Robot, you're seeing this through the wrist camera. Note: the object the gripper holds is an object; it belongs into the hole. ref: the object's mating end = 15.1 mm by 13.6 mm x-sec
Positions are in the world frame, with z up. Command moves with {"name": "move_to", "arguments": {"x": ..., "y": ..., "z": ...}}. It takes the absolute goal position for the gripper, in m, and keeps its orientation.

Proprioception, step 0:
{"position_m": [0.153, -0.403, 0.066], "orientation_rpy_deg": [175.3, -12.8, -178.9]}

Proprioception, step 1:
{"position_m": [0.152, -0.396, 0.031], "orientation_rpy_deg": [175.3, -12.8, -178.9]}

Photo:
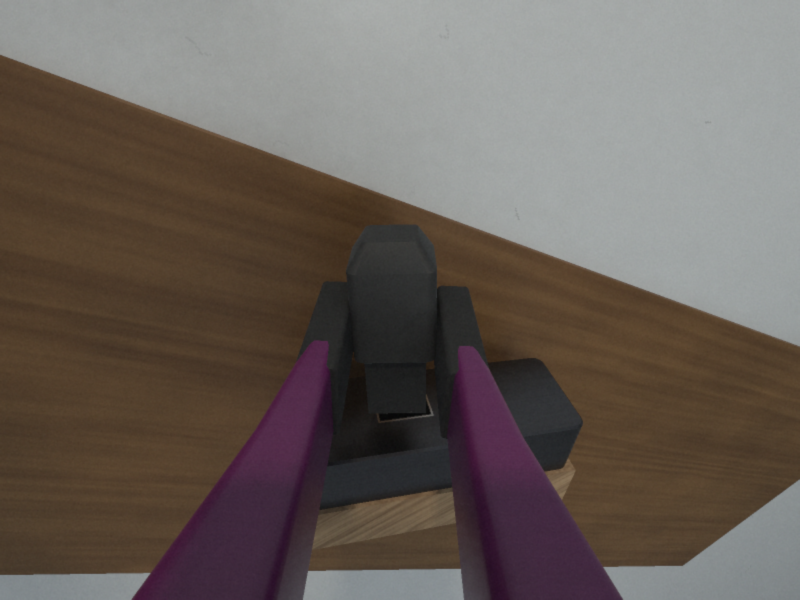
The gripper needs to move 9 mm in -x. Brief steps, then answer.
Now at [0.152, -0.396, 0.031]
Move by [-0.009, 0.000, 0.000]
x: 0.152 - 0.009 = 0.143
y: -0.396 + 0.000 = -0.396
z: 0.031 + 0.000 = 0.031
Final answer: {"name": "move_to", "arguments": {"x": 0.143, "y": -0.396, "z": 0.031}}
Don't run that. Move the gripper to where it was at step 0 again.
{"name": "move_to", "arguments": {"x": 0.153, "y": -0.403, "z": 0.066}}
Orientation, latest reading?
[175.3, -12.8, -178.9]
